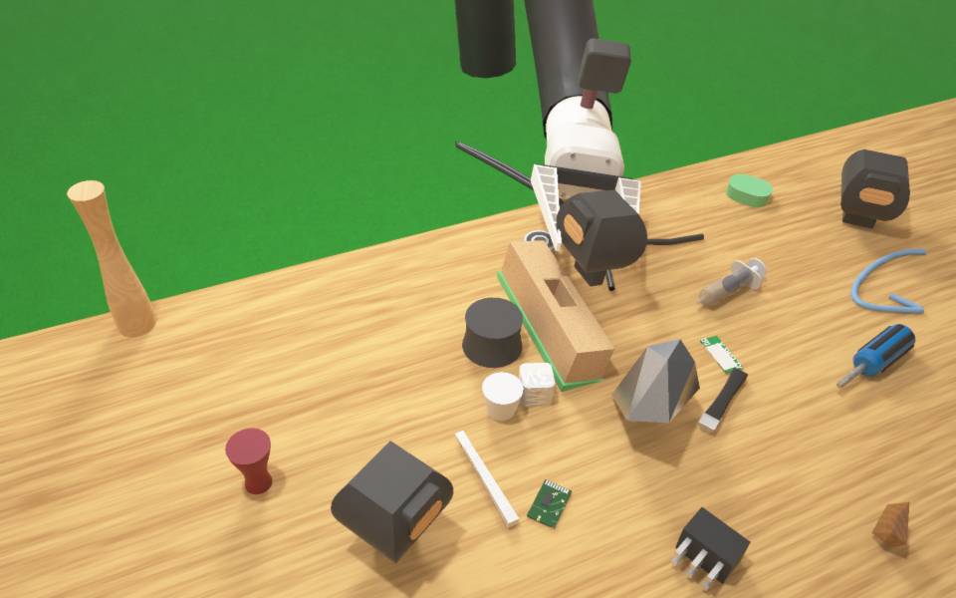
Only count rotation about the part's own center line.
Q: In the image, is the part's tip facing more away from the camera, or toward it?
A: Away

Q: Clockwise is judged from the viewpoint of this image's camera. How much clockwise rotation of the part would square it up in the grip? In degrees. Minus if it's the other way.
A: +25
